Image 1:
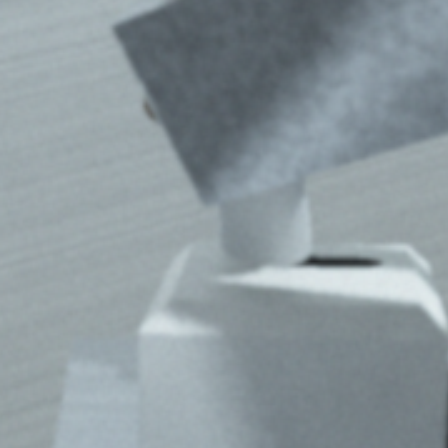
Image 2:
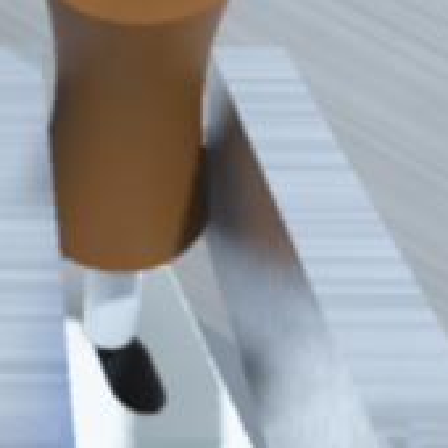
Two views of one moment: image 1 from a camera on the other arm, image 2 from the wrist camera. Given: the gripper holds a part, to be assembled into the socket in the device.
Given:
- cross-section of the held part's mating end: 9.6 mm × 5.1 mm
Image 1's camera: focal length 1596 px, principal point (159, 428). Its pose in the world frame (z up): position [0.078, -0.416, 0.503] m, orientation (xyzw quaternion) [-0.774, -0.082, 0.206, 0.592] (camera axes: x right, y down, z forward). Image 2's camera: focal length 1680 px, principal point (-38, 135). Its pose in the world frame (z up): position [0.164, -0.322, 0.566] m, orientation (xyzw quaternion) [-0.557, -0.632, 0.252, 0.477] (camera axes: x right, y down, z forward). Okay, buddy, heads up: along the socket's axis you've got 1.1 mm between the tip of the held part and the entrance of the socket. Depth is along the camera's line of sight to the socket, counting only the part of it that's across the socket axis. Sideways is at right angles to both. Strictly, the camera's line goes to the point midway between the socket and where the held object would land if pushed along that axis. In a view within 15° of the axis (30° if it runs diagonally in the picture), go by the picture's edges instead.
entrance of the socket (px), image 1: (328, 262)
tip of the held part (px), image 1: (266, 250)
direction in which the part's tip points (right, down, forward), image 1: [0.13, 0.80, 0.58]
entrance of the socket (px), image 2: (129, 371)
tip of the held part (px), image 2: (111, 315)
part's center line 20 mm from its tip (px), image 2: (122, 167)
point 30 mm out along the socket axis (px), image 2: (266, 159)
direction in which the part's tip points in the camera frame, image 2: [0.00, 0.76, 0.65]
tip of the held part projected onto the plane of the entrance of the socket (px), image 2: (107, 322)
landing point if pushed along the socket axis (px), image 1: (265, 261)
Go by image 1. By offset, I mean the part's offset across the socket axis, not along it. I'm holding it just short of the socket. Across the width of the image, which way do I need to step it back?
To the right.
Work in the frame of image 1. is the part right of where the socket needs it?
no
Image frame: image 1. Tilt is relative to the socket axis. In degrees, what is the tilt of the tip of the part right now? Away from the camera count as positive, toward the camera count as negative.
+19°
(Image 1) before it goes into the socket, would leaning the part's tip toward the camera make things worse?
no
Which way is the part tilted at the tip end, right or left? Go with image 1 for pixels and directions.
Right
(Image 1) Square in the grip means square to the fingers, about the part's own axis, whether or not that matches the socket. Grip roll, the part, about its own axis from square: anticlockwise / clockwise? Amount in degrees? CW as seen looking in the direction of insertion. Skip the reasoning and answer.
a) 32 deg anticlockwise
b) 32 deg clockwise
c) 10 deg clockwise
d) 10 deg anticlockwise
c
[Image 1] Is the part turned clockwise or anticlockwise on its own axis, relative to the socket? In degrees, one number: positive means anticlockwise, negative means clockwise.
-27
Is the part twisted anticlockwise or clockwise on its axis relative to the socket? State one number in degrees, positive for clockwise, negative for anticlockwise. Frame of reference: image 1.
+27
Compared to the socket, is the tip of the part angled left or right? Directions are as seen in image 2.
Right.
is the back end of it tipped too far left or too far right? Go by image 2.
left
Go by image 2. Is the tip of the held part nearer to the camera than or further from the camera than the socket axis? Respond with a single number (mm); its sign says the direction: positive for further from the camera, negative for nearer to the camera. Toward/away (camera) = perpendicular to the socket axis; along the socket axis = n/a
+4.4
